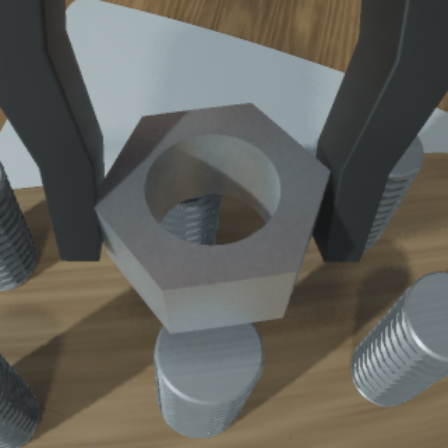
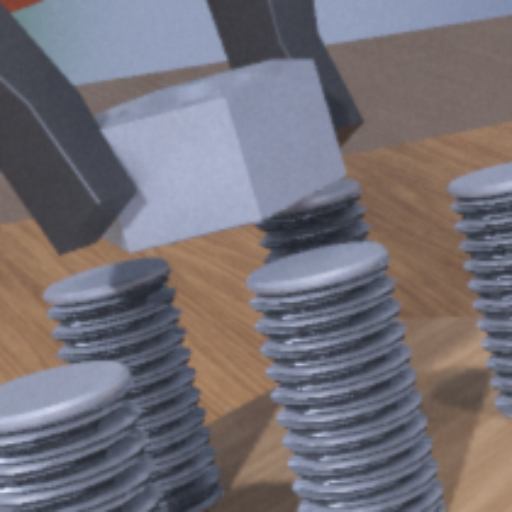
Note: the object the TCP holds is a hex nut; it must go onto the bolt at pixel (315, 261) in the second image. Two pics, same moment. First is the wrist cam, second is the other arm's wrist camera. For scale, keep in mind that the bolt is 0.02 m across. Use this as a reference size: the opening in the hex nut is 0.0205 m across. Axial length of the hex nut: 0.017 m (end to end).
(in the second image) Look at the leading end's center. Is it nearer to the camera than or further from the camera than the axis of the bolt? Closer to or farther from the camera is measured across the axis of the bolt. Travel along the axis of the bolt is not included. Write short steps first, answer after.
The second image: leading end at (222, 208), bolt at (315, 261)
The first image: leading end at (212, 242), bolt at (210, 351)
Let g be the gap along the axis, d the offset away from the second image's camera, and s the offset to the right in the second image
s ≈ -10.6 mm
In the second image it looks 10.3 mm out along the axis: 0.98 g + 0.19 d = 10.3
In the first image it looks 18.7 mm out along the axis: 0.32 g + 0.85 d - 0.42 s = 18.7
Solving: g = 7.8 mm, d = 13.8 mm
Answer: further

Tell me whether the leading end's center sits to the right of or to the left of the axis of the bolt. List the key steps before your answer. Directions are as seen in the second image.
Leading end at (222, 208), bolt at (315, 261)
Gap along the axis ≈ 7.9 mm
Pushed straight on, it lands at (235, 262)
Its miss has a component of 77.6 px to the left
Scale that way ≈ 7.31 px/mm
Offset = 77.6 / 7.31 = 10.6 mm
Answer: left

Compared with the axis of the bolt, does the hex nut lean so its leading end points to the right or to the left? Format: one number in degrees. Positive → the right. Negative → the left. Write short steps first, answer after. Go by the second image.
Leading end at (222, 208)
10 mm back along its center line: (202, 141)
If it were straight, that would be at (206, 139)
The difference has a component of 3.9 px to the left
At about 7.15 px/mm, that's 3.9 / 7.15 = 0.5 mm
Its rear end leans asin(0.5 / 10) = 3° that way, so its leading end points to the right
Answer: 3

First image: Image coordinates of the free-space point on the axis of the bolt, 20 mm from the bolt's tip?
(219, 307)

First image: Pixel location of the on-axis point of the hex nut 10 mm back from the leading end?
(212, 211)

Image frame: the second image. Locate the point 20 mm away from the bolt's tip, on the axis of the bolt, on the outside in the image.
(280, 115)

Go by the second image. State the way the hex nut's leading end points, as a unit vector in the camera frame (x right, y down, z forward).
[0.28, 0.95, 0.11]

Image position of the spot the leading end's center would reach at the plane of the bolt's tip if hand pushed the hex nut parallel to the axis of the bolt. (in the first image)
(210, 262)
